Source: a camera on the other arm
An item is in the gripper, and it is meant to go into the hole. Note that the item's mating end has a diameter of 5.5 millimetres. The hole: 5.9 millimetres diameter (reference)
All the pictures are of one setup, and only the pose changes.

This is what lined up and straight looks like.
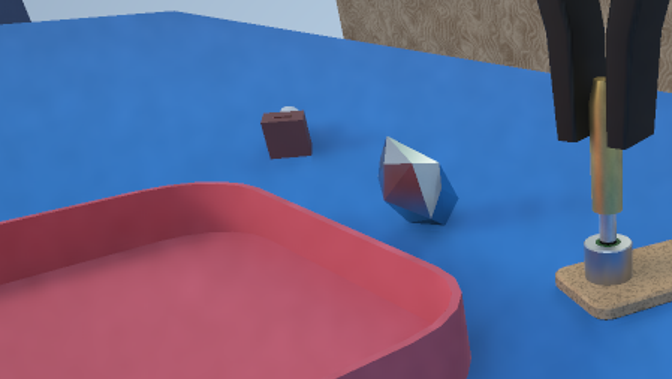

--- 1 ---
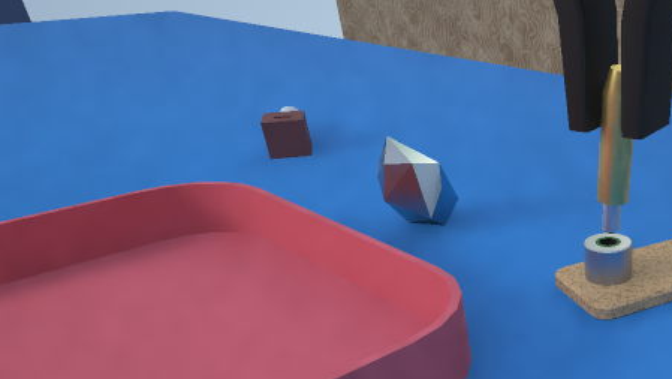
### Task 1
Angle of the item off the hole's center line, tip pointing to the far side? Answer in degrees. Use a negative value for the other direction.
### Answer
6
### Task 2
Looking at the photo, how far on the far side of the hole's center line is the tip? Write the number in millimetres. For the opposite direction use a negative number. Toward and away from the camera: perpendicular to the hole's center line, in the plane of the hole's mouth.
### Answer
-1.9
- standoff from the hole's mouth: 4.6 mm

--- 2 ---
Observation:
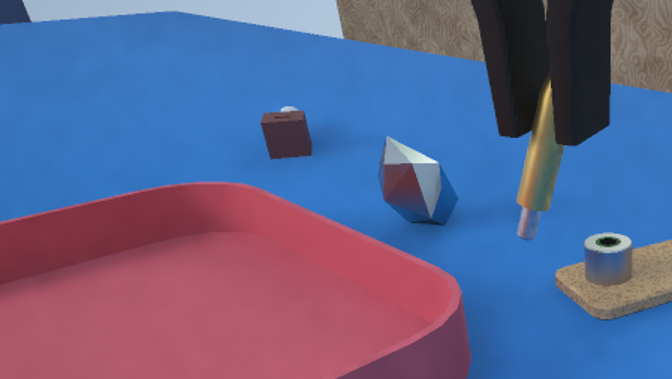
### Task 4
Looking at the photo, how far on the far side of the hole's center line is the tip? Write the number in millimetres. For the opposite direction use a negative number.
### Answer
-11.3
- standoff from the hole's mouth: 7.2 mm

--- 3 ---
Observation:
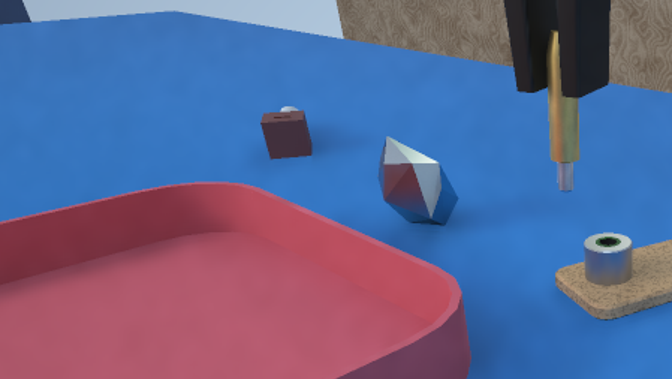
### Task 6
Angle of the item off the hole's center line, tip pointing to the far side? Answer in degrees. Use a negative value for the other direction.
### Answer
-2
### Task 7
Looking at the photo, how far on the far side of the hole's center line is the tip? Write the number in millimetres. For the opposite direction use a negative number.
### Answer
23.1
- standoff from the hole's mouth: 9.6 mm
